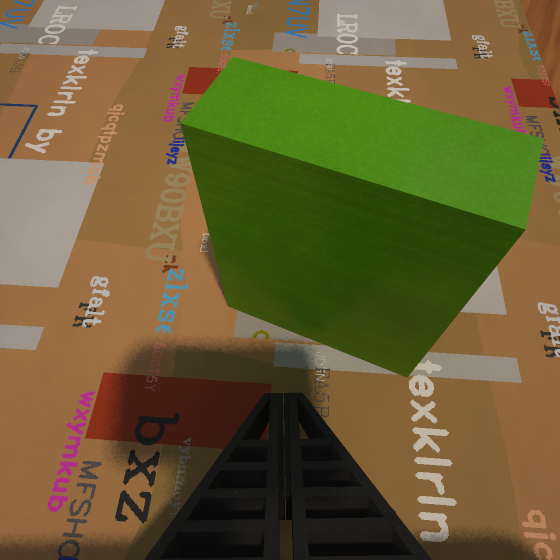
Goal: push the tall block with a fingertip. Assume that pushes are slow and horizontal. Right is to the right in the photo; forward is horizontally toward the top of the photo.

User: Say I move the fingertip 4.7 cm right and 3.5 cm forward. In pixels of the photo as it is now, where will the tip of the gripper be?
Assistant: (429, 292)

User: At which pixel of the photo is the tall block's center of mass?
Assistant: (337, 248)

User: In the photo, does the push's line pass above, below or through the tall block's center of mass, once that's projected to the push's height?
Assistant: Below it

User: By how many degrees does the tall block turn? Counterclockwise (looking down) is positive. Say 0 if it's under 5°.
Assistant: 38
